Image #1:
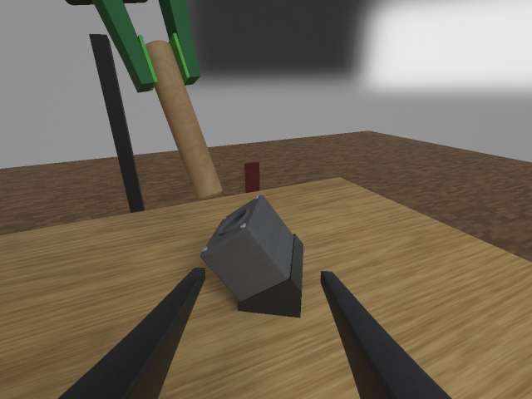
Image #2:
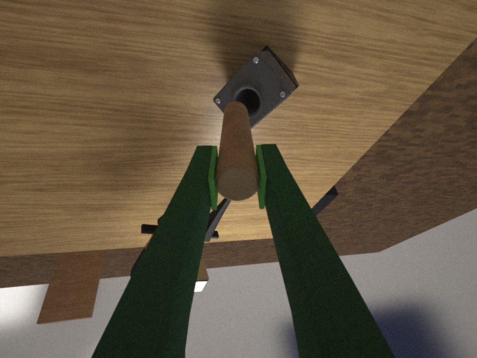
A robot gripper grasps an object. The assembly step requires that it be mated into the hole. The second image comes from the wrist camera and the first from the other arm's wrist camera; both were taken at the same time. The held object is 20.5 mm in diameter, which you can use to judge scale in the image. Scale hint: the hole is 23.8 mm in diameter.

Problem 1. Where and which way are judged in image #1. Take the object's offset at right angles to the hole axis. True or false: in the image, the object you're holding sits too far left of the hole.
True

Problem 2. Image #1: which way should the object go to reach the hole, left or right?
right

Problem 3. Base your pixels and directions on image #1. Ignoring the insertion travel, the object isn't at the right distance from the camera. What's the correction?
Move it farther from the camera.

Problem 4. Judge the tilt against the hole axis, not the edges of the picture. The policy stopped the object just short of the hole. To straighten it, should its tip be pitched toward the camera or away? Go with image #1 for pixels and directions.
Its tip should be pitched away from the camera.

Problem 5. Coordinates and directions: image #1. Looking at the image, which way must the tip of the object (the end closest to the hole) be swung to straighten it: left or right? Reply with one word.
right

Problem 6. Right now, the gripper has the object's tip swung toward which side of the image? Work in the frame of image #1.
Left
